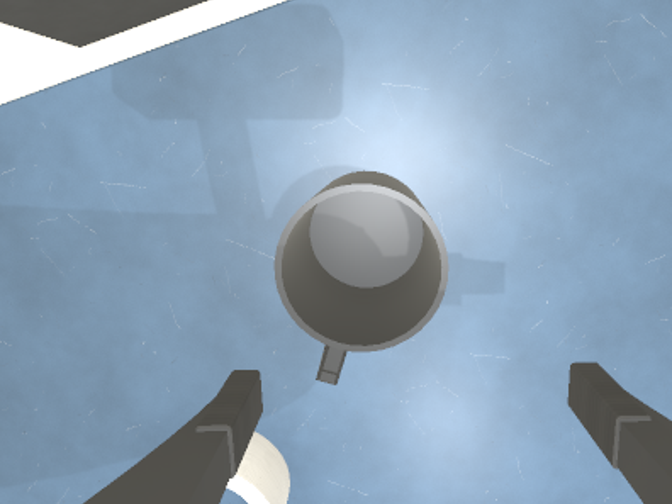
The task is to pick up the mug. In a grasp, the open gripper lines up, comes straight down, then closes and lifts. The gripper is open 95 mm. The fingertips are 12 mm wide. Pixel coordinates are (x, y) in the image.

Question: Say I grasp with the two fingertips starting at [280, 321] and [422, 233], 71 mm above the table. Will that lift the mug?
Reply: No
